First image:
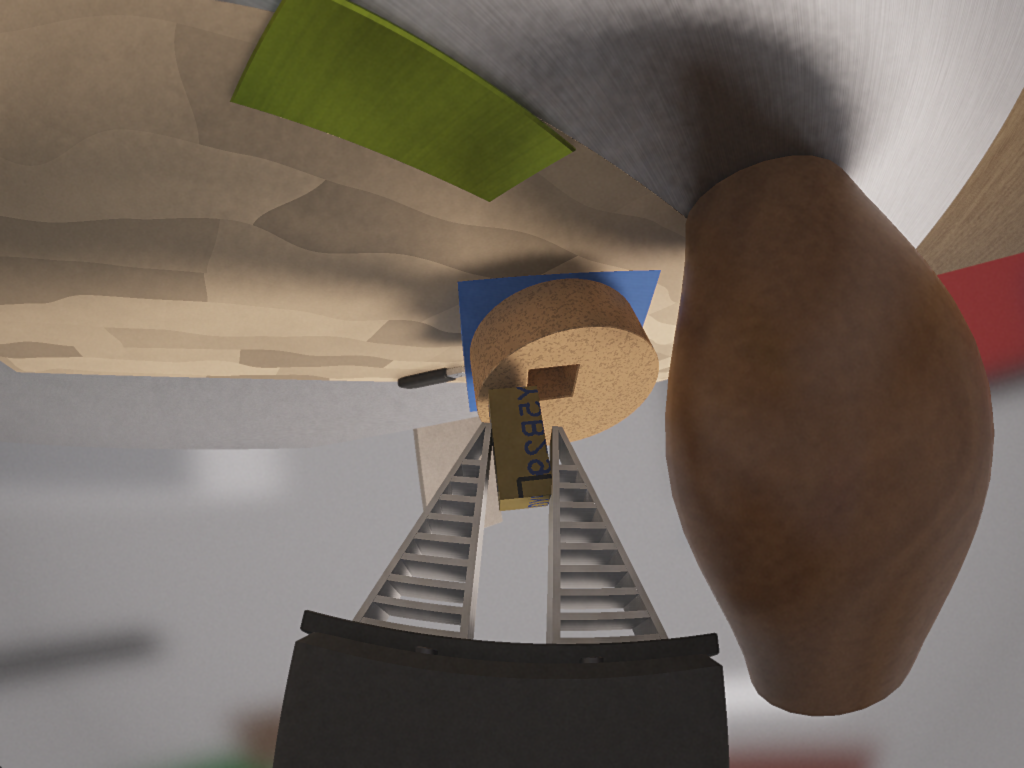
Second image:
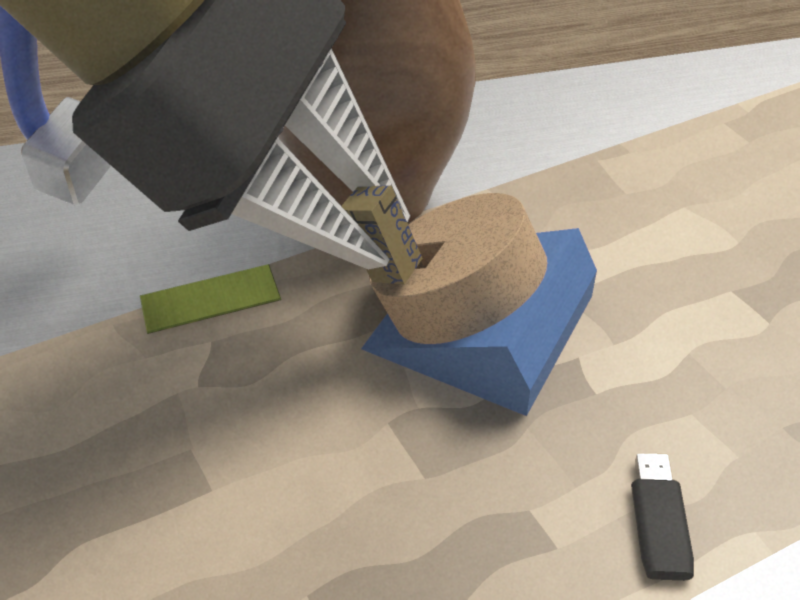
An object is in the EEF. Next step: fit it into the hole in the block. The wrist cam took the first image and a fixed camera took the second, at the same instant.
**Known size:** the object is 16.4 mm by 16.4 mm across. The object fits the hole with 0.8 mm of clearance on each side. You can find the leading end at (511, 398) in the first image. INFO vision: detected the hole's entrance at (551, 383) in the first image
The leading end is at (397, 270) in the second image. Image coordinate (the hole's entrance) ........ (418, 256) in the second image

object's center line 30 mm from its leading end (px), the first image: (522, 480)
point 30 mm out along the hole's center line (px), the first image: (571, 455)
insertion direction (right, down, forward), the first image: [-0.18, -0.75, 0.63]
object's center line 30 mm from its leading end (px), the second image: (371, 213)
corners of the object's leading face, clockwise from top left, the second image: (390, 256), (422, 258), (404, 284), (372, 282)
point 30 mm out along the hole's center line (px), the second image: (387, 198)
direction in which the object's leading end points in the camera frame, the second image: [0.34, 0.74, 0.58]
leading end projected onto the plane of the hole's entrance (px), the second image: (401, 278)
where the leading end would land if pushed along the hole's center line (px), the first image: (509, 389)
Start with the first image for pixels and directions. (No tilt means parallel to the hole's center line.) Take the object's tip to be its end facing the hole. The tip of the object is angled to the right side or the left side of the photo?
It is angled to the right side.
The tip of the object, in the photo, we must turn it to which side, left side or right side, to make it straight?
left
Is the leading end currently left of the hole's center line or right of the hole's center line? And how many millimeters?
left, 15.1 mm
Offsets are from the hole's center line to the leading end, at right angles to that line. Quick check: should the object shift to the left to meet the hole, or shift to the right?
It should shift to the right.
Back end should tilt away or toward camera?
toward
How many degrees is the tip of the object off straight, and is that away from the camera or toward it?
8°, toward the camera
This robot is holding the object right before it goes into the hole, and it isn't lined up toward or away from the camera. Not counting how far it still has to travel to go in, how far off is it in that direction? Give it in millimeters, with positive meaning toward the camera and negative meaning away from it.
+2.9 mm
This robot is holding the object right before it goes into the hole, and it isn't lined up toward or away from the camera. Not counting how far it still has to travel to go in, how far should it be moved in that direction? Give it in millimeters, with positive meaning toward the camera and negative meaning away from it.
-2.9 mm
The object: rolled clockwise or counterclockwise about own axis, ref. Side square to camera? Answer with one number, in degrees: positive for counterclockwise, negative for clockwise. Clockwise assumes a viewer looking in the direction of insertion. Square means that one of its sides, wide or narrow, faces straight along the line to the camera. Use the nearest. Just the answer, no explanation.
-6
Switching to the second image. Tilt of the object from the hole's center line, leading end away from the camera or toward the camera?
away
